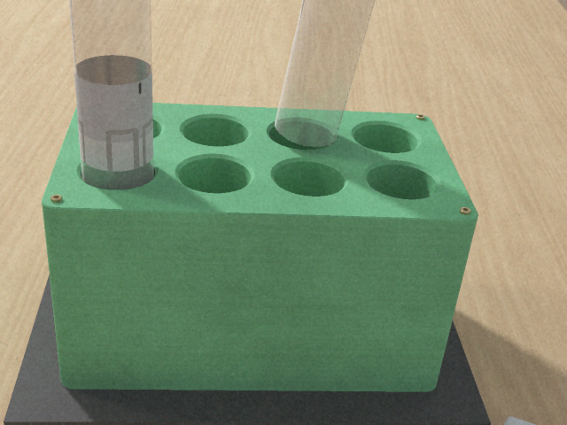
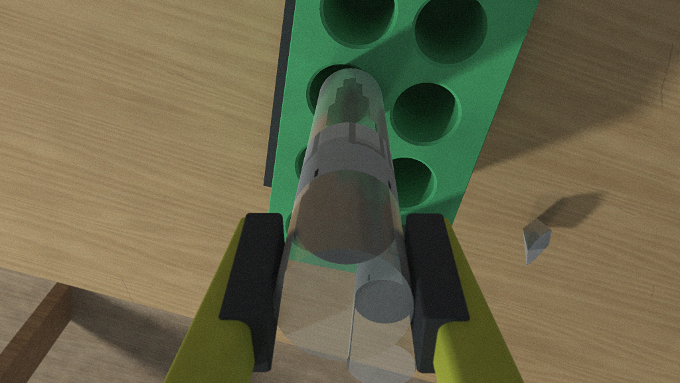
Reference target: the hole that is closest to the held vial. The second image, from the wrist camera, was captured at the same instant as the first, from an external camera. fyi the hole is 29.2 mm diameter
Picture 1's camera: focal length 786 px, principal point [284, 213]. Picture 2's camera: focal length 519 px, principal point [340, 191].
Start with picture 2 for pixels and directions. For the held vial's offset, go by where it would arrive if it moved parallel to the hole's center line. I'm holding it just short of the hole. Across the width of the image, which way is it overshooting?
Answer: To the right.
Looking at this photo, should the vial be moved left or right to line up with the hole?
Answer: It should be moved left.
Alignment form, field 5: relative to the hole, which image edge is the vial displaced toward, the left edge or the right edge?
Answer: Right edge
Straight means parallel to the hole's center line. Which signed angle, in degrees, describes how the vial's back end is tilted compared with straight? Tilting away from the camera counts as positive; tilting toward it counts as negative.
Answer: -7.4°
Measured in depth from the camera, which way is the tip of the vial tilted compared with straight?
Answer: Away from the camera
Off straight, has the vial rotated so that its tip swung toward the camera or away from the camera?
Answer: Away from the camera
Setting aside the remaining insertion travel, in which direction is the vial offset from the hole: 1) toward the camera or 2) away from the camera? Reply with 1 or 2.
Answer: 1
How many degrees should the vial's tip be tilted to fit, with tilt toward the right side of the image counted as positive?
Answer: 2.6°
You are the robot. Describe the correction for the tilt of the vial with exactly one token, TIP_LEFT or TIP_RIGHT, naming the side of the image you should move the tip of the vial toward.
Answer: TIP_RIGHT
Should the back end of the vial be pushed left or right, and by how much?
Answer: Left, 2.6°
